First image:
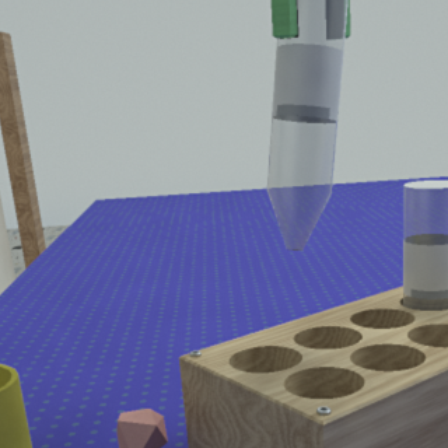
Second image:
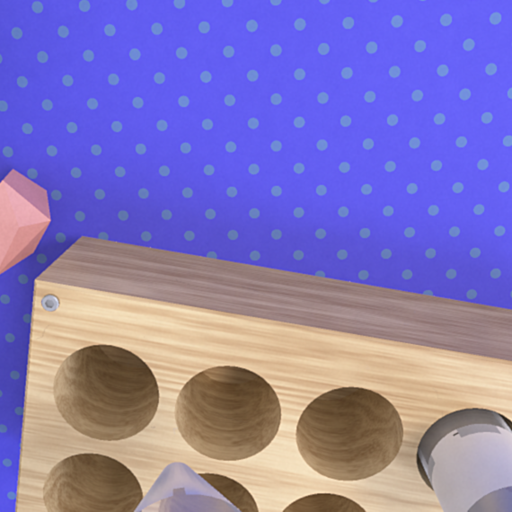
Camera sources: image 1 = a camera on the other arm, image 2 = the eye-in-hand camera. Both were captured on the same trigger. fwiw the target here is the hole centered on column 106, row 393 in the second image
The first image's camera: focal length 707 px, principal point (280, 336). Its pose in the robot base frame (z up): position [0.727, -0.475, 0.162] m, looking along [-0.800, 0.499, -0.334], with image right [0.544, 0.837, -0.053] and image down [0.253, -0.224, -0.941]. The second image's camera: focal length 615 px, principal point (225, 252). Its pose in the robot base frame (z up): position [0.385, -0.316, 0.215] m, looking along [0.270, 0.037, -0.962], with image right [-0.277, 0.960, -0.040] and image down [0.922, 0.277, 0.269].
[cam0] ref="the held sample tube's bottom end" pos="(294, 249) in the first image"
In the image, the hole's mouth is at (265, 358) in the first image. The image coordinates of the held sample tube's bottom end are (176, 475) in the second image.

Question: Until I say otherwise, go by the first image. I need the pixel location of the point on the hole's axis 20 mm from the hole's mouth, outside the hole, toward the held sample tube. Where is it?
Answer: (262, 314)
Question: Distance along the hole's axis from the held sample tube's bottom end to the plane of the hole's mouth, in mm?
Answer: 42 mm
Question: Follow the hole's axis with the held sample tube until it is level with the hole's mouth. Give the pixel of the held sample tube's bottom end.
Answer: (298, 340)
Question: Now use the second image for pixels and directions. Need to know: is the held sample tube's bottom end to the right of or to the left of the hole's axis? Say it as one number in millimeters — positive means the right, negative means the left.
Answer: +24
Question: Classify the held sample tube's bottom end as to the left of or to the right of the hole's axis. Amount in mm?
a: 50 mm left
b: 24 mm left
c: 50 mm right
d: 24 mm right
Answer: d
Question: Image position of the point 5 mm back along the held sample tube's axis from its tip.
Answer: (178, 489)
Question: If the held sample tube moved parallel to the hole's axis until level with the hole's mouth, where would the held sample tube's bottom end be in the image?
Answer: (193, 386)
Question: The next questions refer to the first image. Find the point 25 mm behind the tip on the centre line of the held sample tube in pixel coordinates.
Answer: (299, 191)
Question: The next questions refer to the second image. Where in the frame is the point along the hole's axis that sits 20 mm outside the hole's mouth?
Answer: (89, 430)
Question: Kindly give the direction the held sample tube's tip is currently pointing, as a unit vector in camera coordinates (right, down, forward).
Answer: [-0.14, -0.27, 0.95]
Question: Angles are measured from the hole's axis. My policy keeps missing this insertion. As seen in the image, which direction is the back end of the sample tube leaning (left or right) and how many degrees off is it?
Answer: Right, 10 degrees
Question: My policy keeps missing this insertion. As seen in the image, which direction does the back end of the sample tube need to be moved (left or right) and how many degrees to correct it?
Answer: Left, 10 degrees
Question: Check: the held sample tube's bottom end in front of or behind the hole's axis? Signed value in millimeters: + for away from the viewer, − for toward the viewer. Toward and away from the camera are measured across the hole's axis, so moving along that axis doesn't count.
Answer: -11
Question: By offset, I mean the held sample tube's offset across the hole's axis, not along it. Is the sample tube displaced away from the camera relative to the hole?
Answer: No
